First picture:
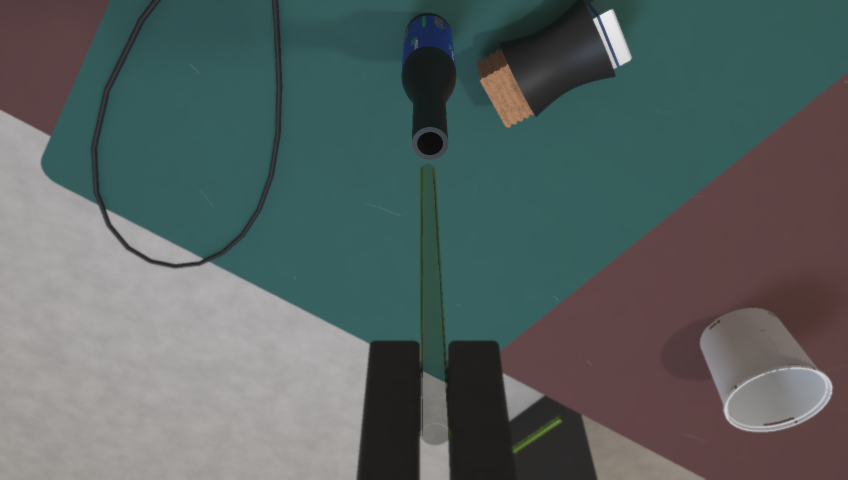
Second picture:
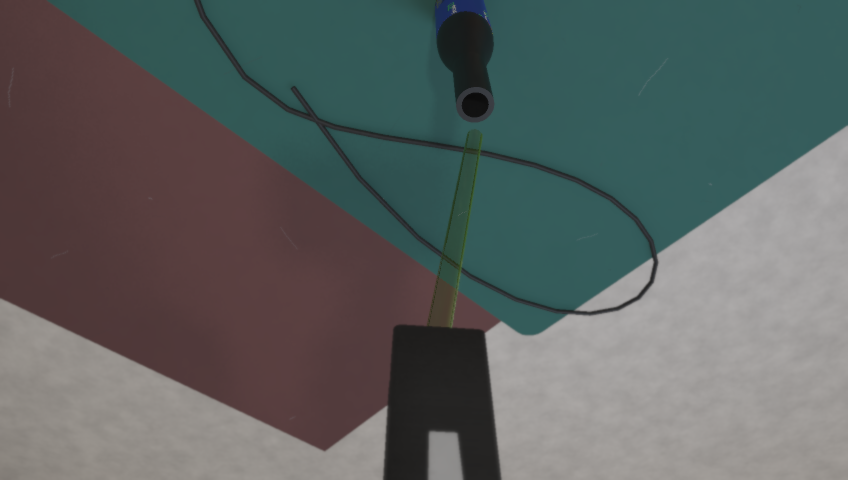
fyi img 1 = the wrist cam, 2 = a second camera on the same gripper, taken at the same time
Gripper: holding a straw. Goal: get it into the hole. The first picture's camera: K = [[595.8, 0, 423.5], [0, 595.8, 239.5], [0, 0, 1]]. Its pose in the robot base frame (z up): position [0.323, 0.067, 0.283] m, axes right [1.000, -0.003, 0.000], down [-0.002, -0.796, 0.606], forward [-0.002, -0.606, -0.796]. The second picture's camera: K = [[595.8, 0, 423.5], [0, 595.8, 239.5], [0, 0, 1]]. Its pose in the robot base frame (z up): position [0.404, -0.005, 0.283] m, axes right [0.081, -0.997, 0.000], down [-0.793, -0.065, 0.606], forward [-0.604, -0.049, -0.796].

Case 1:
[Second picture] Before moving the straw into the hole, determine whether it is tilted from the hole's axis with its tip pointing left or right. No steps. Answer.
right
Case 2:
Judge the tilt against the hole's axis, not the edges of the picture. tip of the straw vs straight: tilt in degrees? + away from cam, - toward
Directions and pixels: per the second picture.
+3°
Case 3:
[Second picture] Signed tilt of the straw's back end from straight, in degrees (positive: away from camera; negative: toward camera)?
-3°
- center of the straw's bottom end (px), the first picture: [427, 170]
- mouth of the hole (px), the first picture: [430, 143]
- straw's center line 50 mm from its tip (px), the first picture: [430, 252]
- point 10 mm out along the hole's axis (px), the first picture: [430, 158]
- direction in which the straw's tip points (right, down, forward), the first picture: [-0.01, -0.48, 0.88]
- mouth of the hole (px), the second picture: [475, 105]
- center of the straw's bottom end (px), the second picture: [474, 136]
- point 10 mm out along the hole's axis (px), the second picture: [477, 119]
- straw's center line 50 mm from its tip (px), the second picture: [456, 234]
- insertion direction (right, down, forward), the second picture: [0.00, -0.61, 0.80]
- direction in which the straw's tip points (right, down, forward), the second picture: [0.15, -0.58, 0.80]
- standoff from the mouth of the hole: 2.00 cm
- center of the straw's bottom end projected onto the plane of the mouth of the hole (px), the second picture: [470, 107]
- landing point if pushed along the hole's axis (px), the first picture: [427, 139]
